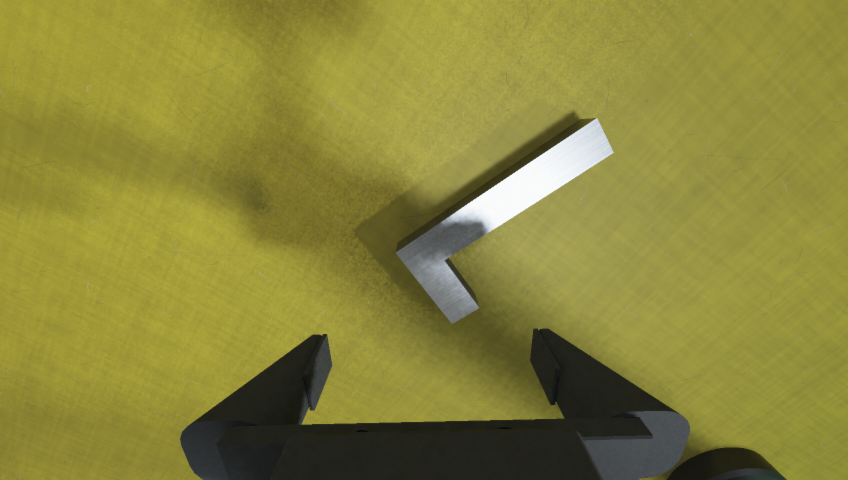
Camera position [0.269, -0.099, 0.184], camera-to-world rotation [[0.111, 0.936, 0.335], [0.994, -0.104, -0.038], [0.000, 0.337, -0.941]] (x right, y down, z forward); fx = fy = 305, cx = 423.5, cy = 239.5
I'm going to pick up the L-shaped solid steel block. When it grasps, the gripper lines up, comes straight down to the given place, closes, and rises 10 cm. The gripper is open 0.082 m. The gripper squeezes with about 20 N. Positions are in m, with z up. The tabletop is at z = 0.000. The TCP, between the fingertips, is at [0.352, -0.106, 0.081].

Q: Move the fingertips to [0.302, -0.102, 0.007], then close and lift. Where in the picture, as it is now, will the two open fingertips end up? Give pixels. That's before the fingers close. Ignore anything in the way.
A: [355, 193] and [497, 188]

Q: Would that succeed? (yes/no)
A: no

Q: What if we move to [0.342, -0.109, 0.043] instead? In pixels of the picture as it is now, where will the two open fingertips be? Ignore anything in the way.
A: [341, 283] and [500, 279]

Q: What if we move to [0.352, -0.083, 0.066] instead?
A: [389, 322] and [571, 317]

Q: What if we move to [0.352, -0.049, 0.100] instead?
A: [476, 372] and [717, 366]

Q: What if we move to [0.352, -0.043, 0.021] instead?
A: [465, 270] and [606, 266]

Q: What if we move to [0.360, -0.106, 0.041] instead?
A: [355, 311] and [506, 307]

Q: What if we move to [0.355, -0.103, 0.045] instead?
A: [356, 307] and [513, 303]

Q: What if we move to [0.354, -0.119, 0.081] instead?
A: [300, 356] and [499, 351]

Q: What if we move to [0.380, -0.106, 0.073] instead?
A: [347, 387] and [524, 382]
